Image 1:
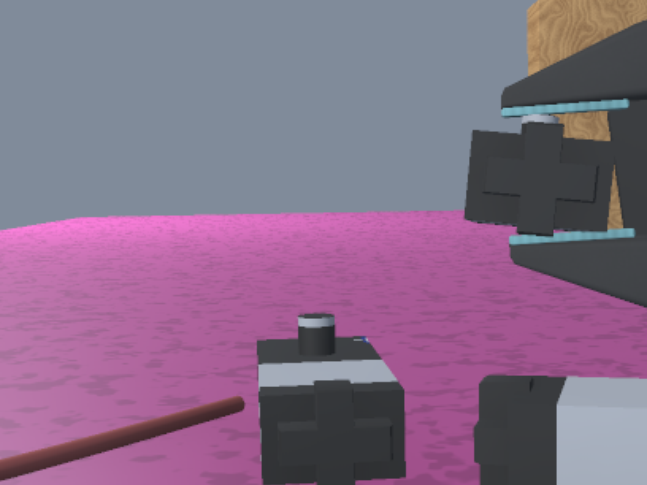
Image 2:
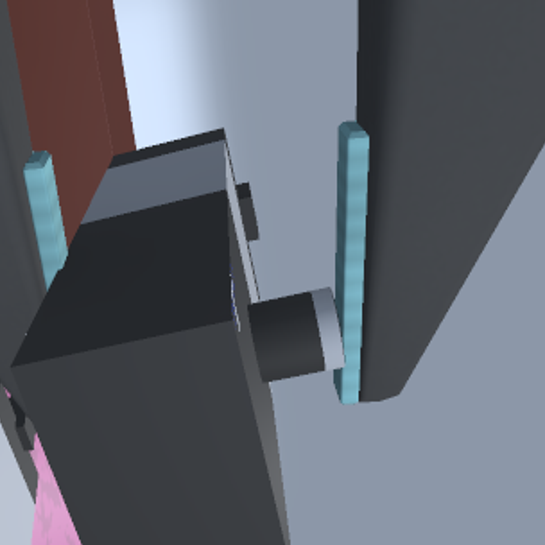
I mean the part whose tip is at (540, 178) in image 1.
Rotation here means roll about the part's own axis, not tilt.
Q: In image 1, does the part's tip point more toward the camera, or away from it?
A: Toward
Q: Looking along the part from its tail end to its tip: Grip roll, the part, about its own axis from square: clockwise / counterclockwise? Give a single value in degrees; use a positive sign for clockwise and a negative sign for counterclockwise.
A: -9
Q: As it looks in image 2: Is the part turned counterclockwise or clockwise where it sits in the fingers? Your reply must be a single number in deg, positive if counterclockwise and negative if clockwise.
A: +9
